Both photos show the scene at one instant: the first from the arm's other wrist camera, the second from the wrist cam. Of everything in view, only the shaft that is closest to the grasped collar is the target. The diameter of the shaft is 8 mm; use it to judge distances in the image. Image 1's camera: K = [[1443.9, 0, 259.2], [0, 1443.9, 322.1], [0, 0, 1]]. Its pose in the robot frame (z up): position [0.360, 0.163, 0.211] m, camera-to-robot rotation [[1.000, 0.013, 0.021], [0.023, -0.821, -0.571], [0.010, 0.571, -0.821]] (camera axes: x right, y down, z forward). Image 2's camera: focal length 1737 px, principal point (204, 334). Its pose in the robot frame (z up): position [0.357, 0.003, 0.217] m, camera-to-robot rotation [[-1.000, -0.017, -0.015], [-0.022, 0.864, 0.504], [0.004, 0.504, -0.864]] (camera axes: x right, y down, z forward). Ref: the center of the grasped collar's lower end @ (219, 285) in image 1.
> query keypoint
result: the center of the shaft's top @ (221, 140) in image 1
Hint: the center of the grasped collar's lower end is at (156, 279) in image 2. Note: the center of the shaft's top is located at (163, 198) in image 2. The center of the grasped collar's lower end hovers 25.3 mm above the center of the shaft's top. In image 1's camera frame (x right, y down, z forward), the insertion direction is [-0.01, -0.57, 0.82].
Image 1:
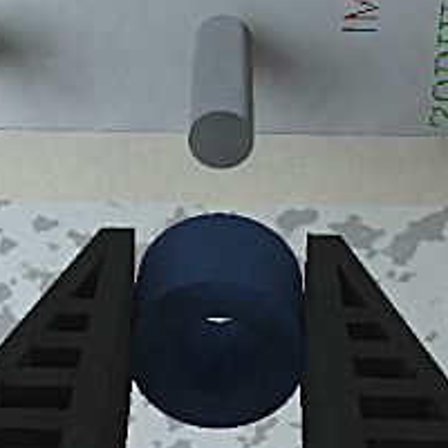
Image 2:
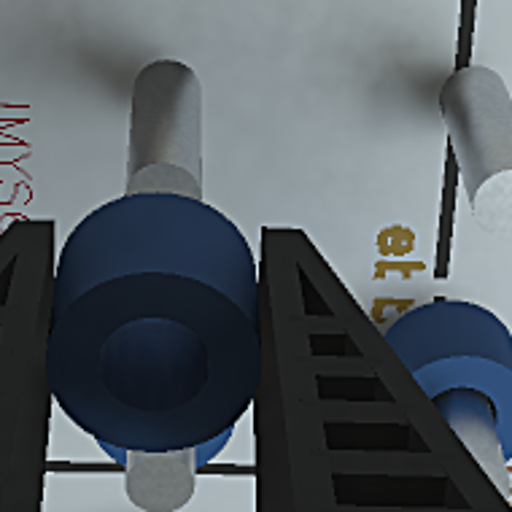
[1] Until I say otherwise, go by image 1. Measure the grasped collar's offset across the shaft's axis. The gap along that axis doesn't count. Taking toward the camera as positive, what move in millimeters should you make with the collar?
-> 4.2 mm
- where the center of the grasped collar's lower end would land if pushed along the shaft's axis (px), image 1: (222, 171)
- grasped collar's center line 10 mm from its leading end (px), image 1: (218, 335)
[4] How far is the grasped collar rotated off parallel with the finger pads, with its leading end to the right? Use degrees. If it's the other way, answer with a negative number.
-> 0
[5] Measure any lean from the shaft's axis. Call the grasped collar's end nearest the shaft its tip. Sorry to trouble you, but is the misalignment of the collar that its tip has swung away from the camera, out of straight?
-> Yes
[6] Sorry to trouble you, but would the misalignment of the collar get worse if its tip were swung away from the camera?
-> Yes
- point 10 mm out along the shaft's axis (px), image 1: (220, 180)
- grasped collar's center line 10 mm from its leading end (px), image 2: (154, 339)
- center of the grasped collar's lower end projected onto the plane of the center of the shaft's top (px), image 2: (161, 160)
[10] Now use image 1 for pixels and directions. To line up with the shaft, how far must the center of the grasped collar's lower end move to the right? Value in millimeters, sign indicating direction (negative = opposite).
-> -0.2
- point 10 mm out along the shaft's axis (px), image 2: (161, 242)
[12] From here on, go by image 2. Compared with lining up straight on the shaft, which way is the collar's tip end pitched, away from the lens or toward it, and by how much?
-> Toward the lens, 2°
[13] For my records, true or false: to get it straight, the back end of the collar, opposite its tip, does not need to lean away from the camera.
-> True
